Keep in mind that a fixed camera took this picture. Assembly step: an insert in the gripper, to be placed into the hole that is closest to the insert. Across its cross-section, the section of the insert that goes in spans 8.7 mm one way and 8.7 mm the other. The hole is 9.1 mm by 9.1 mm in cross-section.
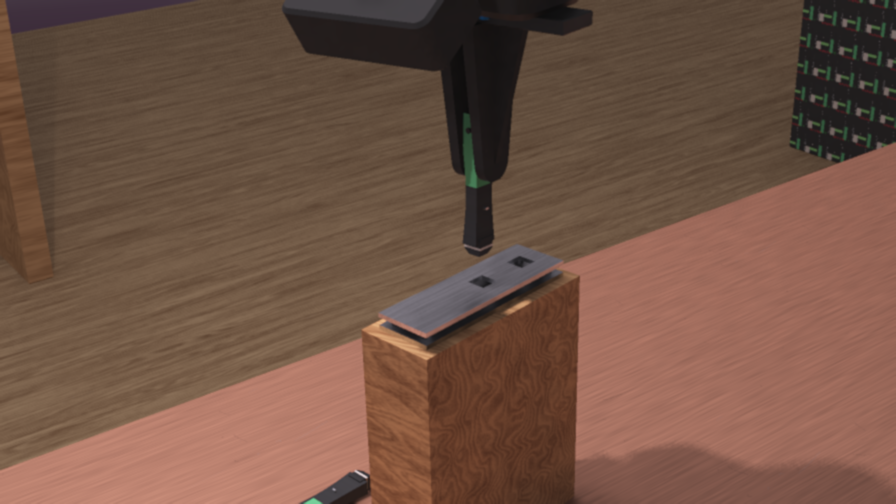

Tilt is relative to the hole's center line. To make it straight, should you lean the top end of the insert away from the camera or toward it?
toward

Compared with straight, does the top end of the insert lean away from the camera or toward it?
away

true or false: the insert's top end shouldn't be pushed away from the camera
true

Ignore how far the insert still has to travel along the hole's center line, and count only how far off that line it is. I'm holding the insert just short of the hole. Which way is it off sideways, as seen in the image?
Left.

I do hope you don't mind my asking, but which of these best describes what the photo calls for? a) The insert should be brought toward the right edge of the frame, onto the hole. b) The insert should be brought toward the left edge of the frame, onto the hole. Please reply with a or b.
a
